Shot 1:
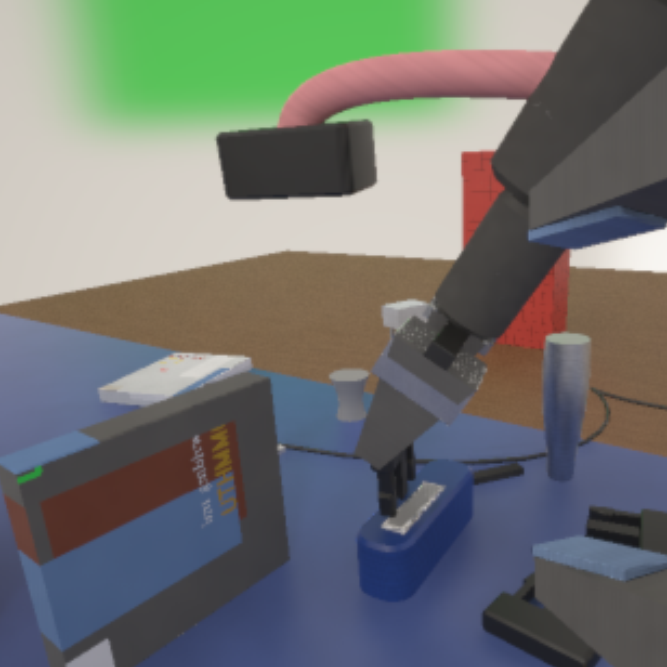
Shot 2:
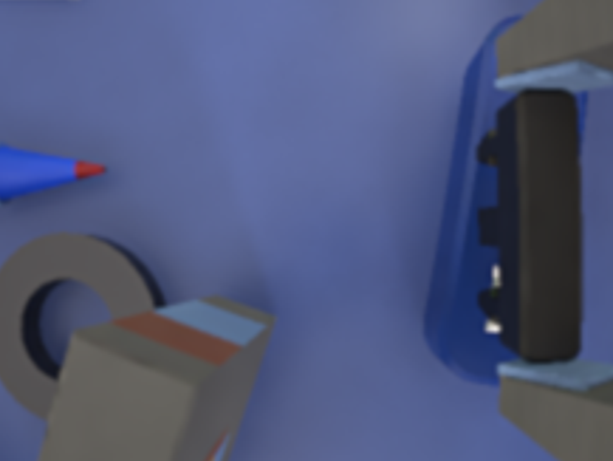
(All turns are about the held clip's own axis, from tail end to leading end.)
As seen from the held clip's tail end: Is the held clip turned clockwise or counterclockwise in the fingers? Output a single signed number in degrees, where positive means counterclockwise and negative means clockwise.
0.4
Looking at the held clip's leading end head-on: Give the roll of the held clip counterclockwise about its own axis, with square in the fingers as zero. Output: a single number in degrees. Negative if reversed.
-0.4
